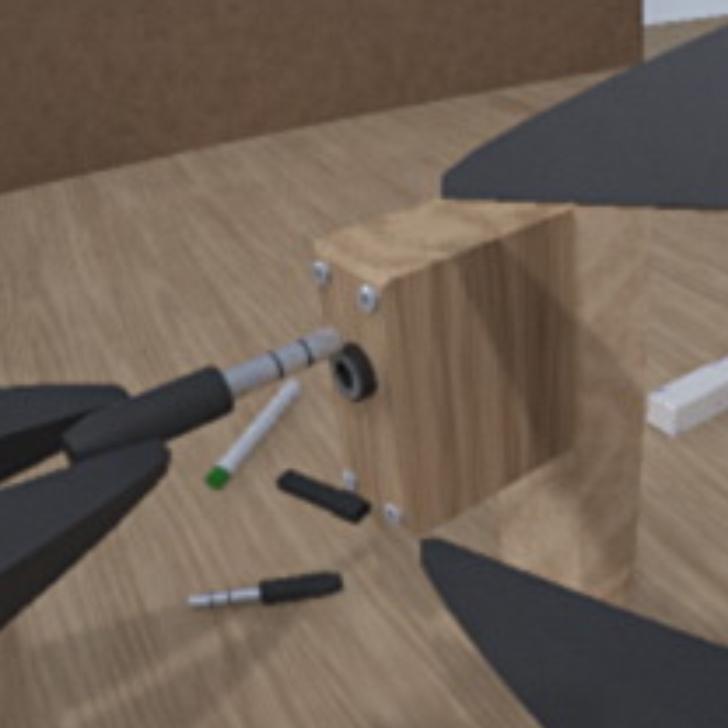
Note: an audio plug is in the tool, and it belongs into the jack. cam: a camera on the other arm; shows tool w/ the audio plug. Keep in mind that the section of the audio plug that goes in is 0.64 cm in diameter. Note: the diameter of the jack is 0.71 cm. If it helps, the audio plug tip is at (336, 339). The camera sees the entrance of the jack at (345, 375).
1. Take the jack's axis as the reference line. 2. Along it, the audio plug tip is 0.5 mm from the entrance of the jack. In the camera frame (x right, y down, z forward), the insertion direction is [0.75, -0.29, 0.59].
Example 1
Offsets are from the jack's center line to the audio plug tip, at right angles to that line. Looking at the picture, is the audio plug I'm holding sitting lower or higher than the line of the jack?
higher
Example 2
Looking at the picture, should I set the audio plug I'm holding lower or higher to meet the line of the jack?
lower
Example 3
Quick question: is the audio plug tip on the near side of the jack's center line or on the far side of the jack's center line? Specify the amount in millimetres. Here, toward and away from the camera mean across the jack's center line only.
Near side, 4.4 mm
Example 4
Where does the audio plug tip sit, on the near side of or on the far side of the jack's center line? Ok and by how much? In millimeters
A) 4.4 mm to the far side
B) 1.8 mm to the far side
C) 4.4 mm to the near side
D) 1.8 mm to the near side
C
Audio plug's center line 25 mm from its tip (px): (240, 381)
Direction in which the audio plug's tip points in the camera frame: [0.69, -0.27, 0.67]
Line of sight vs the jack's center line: 64 degrees
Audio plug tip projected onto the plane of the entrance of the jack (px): (338, 338)
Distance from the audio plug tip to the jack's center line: 9.0 mm
